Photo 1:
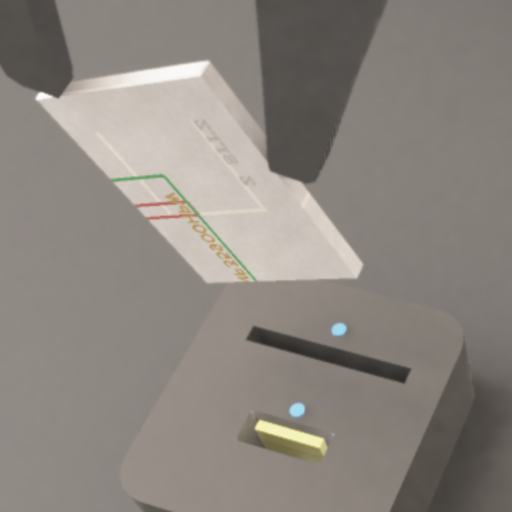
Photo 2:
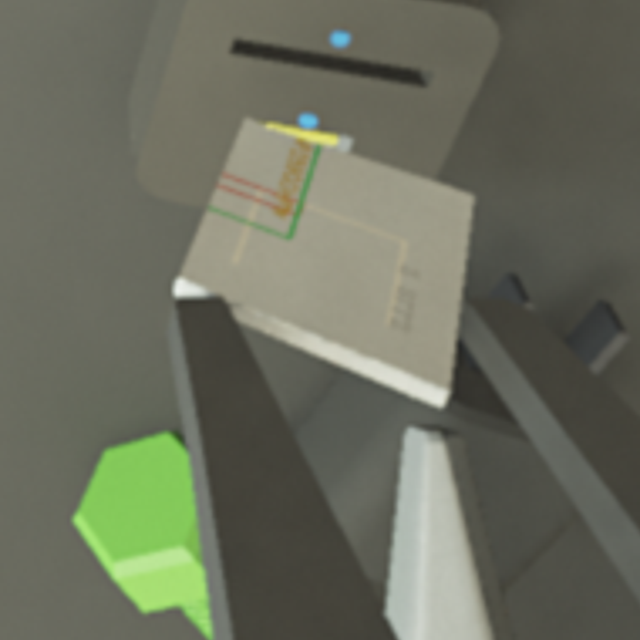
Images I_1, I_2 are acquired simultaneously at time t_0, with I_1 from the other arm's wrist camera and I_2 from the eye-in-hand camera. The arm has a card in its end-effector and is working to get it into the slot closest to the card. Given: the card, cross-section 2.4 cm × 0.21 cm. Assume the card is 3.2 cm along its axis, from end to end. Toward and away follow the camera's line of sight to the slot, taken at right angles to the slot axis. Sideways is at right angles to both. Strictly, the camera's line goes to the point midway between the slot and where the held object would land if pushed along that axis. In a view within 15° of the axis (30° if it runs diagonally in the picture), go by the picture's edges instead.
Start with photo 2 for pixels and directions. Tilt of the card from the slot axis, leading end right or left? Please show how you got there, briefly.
Leading end at [352, 161]
30 mm back along its center line: [307, 327]
If it were straight, that would be at [429, 367]
The difference has a component of 102.5 px left
At about 11.4 px/mm, that's 102.5 / 11.4 = 9.0 mm
Its rear end leans asin(9.0 / 30) = 17° that way, so its leading end points right
Answer: right
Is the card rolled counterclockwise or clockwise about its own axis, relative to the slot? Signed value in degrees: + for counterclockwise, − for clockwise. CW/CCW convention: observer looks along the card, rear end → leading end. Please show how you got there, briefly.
Across its leading end, its midline runs from [244, 124] to [470, 201]
Matched to the slot, that would run from [245, 120] to [469, 205]
So it's rolled about 3° counterclockwise
Answer: +3
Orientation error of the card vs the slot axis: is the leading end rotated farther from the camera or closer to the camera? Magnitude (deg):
farther, 11°
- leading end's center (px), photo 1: [283, 275]
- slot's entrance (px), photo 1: [327, 354]
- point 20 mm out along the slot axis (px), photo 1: [294, 267]
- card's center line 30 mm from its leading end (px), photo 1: [130, 94]
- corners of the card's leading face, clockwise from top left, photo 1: [214, 271], [364, 265], [357, 279], [207, 283]
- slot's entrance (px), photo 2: [330, 62]
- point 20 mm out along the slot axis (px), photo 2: [369, 162]
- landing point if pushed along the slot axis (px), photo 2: [316, 66]
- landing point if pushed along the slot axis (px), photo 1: [315, 356]
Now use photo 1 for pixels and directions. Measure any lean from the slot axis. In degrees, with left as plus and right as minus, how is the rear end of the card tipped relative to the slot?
+15°
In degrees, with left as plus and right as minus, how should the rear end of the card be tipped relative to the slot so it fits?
-15°
